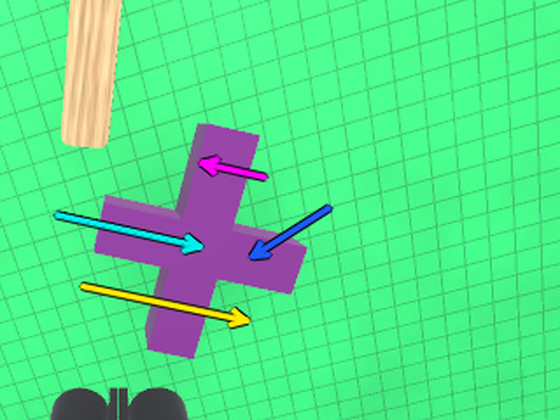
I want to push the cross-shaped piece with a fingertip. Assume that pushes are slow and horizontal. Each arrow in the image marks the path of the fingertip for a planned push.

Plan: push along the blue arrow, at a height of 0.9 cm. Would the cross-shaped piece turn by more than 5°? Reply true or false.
true
